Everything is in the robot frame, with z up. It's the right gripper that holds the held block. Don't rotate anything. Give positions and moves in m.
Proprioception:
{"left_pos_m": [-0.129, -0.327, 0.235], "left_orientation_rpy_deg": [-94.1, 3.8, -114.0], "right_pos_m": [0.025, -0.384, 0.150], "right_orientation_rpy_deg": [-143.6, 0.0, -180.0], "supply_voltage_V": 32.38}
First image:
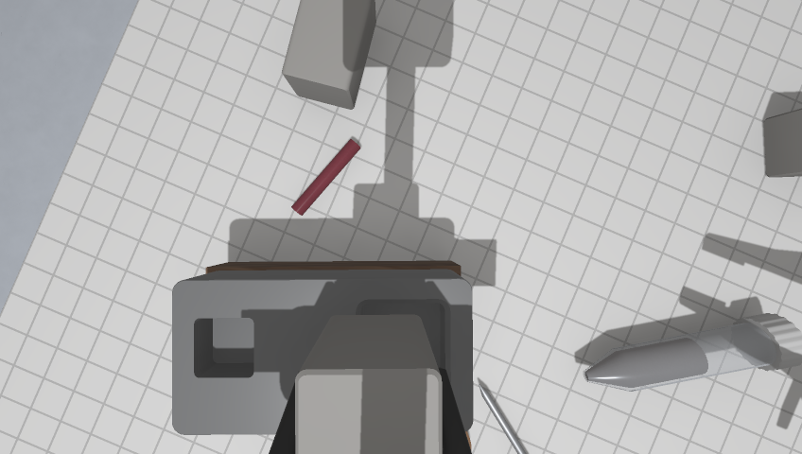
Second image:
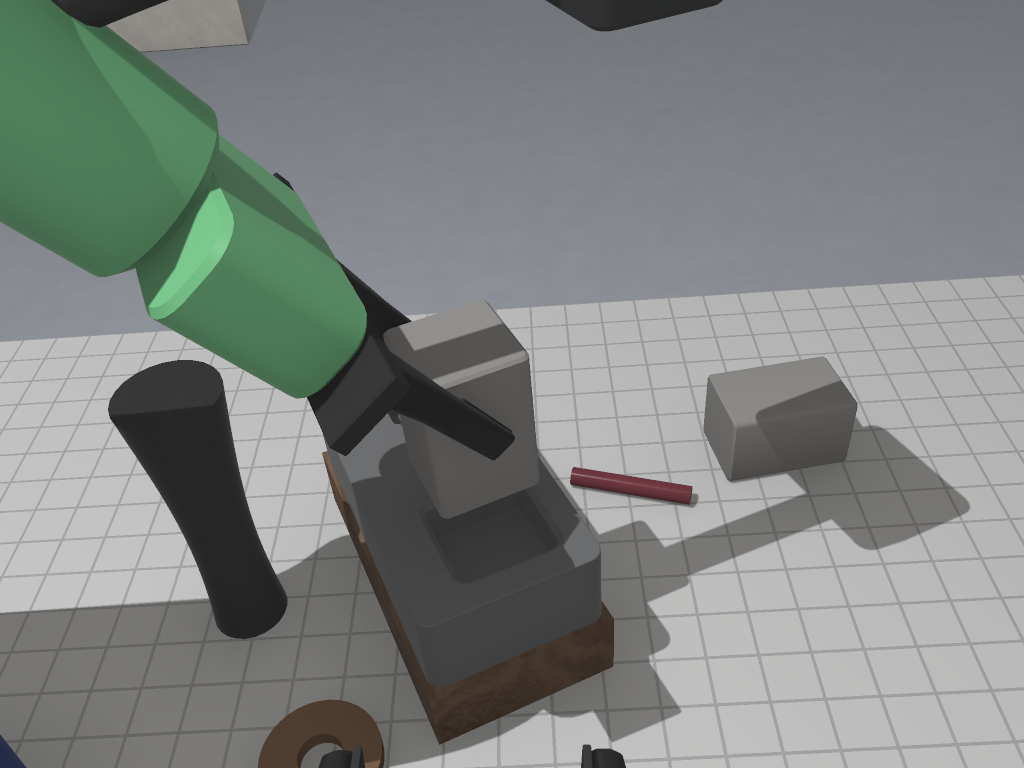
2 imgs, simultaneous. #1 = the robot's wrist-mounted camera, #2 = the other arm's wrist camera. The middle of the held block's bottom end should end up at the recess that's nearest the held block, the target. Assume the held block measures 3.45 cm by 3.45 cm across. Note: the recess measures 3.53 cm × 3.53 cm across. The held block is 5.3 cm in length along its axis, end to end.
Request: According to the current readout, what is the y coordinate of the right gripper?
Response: -0.384
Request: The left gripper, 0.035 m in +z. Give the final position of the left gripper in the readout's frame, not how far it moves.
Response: [-0.129, -0.327, 0.270]
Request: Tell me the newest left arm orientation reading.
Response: [-94.1, 3.8, -114.0]
